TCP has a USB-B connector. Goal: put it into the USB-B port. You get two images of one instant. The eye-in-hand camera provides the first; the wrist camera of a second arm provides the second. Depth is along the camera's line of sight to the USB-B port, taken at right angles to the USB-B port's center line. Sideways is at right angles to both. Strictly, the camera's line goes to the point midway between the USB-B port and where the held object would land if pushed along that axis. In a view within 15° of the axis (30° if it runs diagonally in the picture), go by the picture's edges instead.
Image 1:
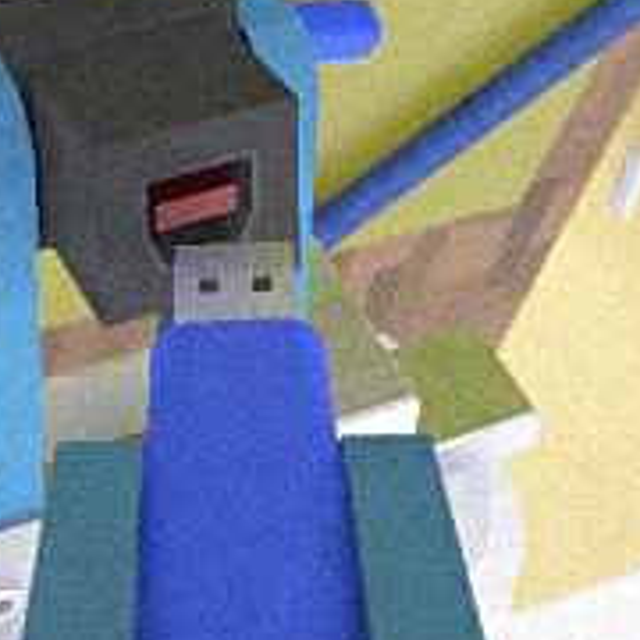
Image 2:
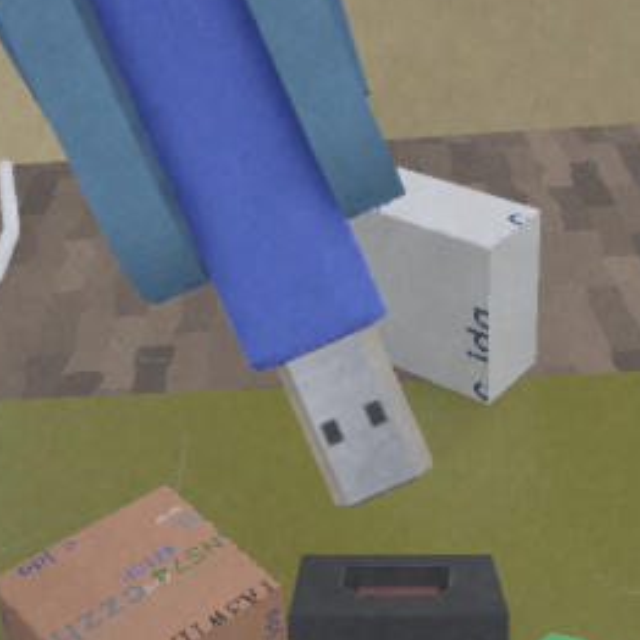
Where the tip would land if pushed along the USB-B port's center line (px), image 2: (386, 586)
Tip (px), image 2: (386, 487)
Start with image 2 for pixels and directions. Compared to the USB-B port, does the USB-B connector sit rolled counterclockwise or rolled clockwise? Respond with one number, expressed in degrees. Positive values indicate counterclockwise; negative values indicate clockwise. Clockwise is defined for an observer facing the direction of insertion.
0
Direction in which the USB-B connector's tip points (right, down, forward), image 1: [0.01, -0.34, 0.94]
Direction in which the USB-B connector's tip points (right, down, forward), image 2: [0.40, 0.92, 0.01]
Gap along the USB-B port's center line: 7.9 mm
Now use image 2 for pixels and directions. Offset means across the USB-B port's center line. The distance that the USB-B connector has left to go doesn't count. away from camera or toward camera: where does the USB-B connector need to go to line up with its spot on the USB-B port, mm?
away from camera, 1.1 mm
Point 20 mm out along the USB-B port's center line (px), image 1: (329, 374)
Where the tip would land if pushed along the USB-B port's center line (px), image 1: (190, 229)
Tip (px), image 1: (236, 288)
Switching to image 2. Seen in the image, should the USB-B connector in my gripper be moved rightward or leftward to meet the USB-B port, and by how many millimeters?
Rightward, 0.9 mm
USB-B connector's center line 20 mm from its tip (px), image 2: (281, 248)
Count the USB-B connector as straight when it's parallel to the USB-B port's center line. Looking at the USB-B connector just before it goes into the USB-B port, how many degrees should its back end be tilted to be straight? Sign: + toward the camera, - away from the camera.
+6°
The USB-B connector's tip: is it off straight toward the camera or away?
Toward, by 6°.
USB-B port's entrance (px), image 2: (397, 582)
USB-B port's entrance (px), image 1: (200, 213)
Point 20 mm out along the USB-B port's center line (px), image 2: (397, 328)
